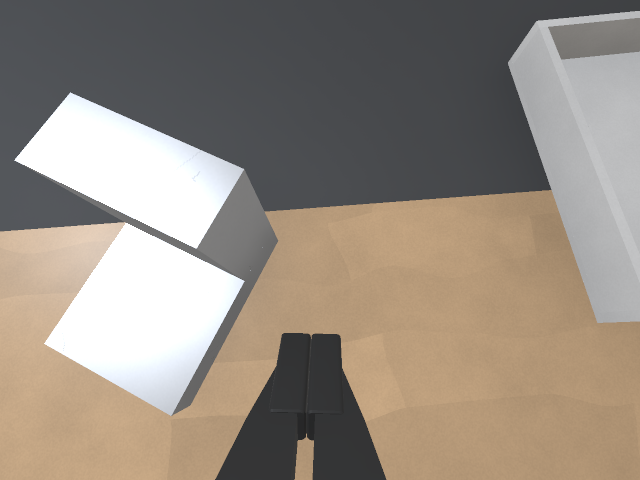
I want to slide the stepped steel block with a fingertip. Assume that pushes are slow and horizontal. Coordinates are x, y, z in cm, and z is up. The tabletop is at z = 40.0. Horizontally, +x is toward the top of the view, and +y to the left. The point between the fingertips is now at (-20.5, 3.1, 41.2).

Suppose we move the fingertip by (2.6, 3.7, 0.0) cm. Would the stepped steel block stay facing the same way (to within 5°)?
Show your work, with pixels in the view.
The push goes from (311, 346) to (217, 277).
In the view, it goes mostly left.
The center of mass is at (172, 251). Projected to the push's height, it's at (186, 258).
The push's line passes through the center of mass.
Pushing left, through the center of mass, slides it with almost no turn.
Answer: Yes.

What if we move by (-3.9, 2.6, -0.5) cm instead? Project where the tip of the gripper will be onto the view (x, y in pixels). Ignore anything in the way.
(238, 462)

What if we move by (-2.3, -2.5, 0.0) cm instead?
(380, 414)
